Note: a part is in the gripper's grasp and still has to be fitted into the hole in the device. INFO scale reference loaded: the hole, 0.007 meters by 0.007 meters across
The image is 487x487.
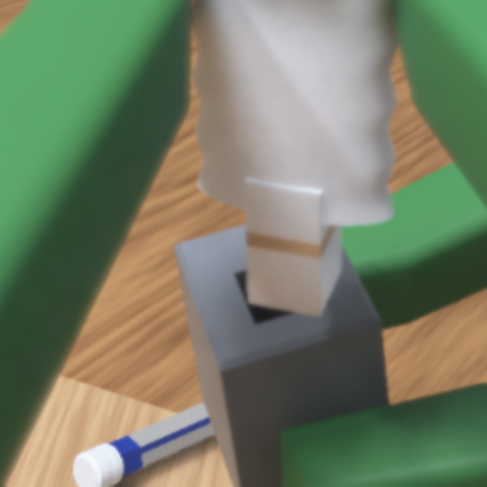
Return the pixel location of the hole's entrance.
(280, 287)
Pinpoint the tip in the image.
(295, 288)
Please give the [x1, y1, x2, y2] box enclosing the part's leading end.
[248, 259, 341, 318]
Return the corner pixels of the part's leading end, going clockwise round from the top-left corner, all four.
(271, 259), (341, 272), (320, 318), (248, 304)
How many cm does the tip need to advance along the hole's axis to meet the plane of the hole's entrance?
0.9 cm
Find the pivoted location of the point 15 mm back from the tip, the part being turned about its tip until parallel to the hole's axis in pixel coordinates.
(276, 145)
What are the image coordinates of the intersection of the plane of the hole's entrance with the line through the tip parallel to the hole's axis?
(305, 367)
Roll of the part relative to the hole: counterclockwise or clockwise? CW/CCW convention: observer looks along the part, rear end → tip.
Clockwise
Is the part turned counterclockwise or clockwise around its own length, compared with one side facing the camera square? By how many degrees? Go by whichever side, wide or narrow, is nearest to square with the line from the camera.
Clockwise, 17.5 degrees
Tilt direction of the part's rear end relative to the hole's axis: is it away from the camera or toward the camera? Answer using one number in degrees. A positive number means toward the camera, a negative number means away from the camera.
-5.7
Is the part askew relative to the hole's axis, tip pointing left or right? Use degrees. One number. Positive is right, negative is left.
-5.5
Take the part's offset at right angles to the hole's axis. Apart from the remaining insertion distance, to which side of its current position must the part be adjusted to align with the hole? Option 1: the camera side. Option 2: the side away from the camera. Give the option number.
2
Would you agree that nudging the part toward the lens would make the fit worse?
Yes
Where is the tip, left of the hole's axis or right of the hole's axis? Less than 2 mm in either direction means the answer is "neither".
neither
